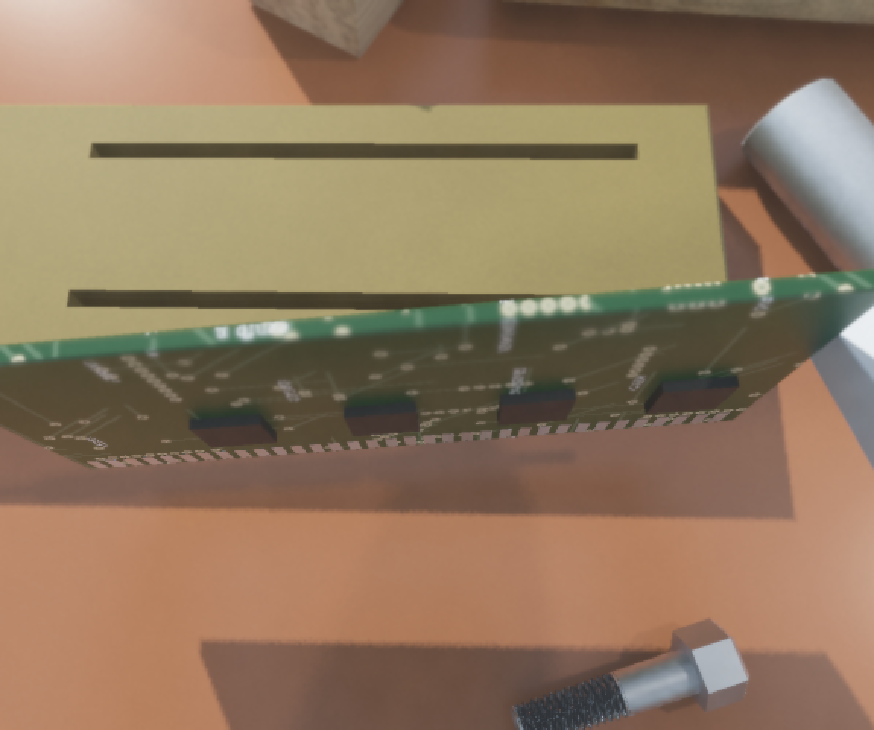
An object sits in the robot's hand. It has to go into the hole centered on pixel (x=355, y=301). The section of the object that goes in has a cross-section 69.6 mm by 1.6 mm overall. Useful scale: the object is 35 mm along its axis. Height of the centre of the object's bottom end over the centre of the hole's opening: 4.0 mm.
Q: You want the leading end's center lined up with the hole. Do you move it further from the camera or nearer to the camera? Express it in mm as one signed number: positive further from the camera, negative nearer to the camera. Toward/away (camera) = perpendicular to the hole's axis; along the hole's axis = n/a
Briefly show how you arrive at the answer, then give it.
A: Leading end at (403, 438), hole at (355, 301)
Gap along the axis ≈ 4.0 mm
Pushed straight in, it lands at (403, 446)
Its miss has a component of 150.2 px nearer to the camera
Scale that way ≈ 8.15 px/mm
Offset = 150.2 / 8.15 = 18.4 mm
So: 18.4
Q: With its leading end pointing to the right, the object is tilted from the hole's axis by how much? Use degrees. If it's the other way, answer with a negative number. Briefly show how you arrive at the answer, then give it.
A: Leading end at (403, 438)
30 mm back along its center line: (379, 346)
If it were straight, that would be at (400, 347)
The difference has a component of 21.5 px to the left
At about 13.38 px/mm, that's 21.5 / 13.38 = 1.6 mm
Its back end leans asin(1.6 / 30) = 3° that way, so its leading end points to the right
So: 3
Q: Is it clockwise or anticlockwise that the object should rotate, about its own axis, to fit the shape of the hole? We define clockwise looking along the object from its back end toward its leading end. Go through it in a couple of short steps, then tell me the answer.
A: Across its leading end, its midline runs from (104, 461) to (717, 414)
Matched to the hole, that would run from (106, 437) to (720, 439)
So it's rolled about 5° anticlockwise
So: clockwise
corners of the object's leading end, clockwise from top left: (104, 454), (715, 407), (718, 421), (103, 468)
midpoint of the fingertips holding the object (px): (383, 339)
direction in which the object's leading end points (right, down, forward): [0.09, 0.31, 0.95]
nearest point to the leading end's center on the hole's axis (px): (353, 287)
